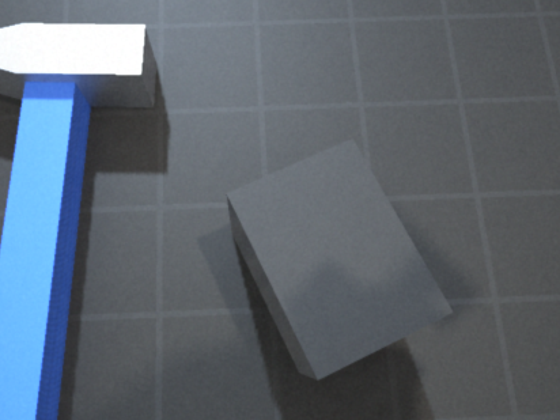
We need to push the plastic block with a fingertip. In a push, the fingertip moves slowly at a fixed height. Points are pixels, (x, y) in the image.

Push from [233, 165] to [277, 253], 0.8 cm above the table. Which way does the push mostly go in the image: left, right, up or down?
down

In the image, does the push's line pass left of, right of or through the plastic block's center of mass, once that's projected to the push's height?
Left of it

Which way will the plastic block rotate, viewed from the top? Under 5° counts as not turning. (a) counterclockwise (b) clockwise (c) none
a
